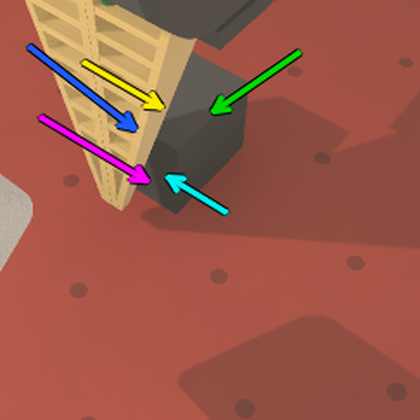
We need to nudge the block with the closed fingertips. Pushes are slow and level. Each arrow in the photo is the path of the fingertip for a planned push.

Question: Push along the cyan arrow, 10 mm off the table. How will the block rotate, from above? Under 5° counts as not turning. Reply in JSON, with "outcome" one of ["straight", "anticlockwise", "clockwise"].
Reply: {"outcome": "clockwise"}
